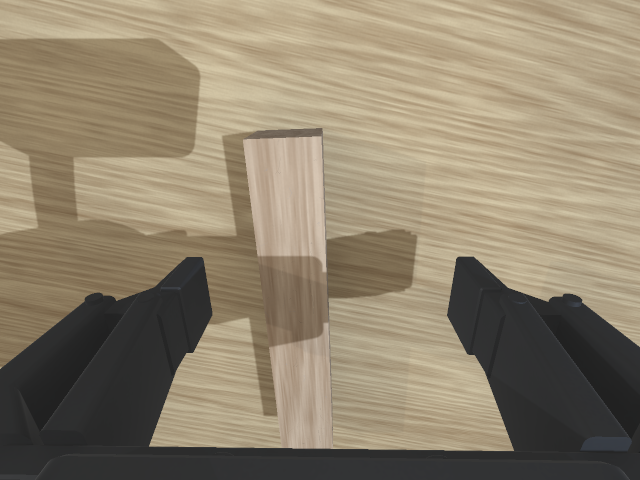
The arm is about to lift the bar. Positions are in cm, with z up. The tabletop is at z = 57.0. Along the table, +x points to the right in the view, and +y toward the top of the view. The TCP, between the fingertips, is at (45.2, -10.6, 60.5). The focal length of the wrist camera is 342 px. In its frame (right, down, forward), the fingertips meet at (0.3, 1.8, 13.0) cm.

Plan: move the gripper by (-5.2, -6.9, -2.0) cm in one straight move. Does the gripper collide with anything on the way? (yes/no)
yes

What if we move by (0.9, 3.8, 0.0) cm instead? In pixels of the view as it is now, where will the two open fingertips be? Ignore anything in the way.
(221, 190) and (497, 188)

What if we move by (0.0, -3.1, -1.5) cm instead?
(228, 327) and (429, 328)

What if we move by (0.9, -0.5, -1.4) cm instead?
(240, 279) and (459, 279)

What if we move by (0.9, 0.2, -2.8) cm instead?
(246, 250) and (451, 250)
